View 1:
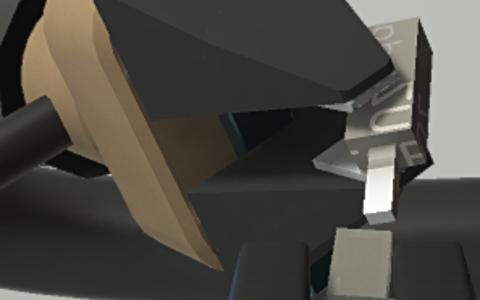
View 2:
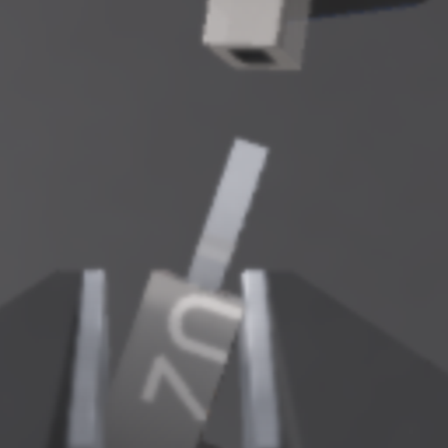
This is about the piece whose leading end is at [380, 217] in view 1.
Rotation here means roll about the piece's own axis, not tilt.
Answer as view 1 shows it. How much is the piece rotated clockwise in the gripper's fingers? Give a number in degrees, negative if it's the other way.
5.8

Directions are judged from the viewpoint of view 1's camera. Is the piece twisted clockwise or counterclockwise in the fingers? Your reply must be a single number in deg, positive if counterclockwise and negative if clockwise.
-5.8

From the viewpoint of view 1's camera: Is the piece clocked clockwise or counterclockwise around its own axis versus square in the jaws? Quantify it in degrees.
5.8° clockwise
